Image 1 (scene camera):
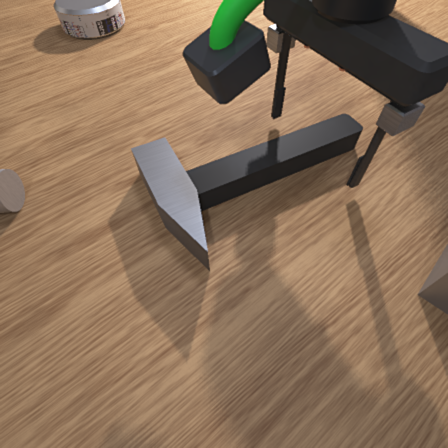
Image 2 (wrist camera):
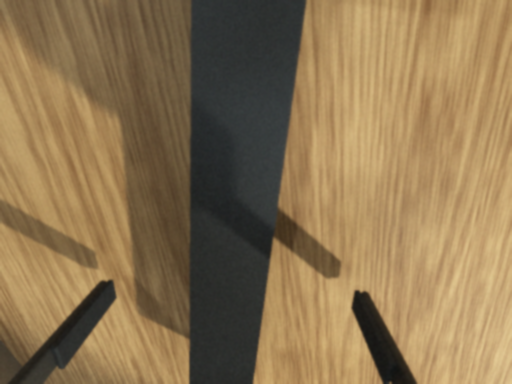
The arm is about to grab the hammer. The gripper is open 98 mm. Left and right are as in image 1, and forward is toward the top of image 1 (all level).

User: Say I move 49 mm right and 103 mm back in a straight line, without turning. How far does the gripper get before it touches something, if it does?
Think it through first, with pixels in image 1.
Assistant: Path of the gripper's tip: [310, 147] to [405, 247]
Height above the table: 8 mm to 8 mm
After 37 mm, a finger hits the hammer at [294, 142].
Answer: About 37 mm
